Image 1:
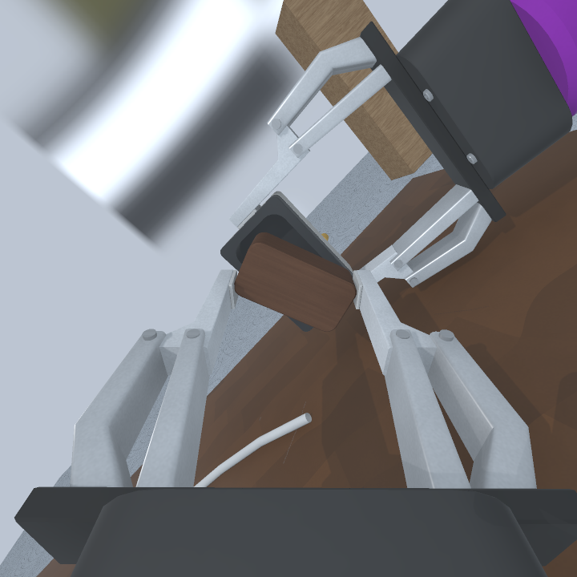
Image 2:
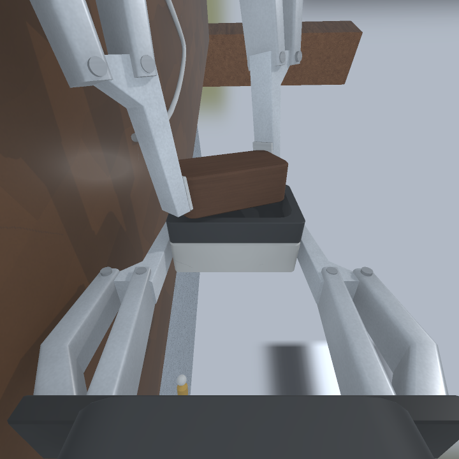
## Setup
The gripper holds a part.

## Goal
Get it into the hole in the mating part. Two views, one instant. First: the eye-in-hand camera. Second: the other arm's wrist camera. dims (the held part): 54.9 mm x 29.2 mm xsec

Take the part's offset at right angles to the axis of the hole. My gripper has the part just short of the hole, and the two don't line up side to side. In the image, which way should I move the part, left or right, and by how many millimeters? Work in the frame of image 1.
Left, 2.4 mm
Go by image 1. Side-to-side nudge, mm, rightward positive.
-2.4 mm
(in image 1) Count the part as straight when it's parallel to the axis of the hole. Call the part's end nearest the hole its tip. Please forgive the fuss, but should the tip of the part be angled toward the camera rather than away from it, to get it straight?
No
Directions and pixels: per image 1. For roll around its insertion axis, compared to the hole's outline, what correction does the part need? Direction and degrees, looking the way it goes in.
Clockwise 21°
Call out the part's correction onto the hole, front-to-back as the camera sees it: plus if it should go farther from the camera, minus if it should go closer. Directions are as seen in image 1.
-1.6 mm
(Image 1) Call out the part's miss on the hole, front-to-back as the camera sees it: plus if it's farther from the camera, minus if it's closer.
+1.6 mm
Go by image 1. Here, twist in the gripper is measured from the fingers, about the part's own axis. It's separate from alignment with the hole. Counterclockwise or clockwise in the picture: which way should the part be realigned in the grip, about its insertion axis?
counterclockwise
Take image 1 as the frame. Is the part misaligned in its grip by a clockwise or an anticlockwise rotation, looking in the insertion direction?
Clockwise
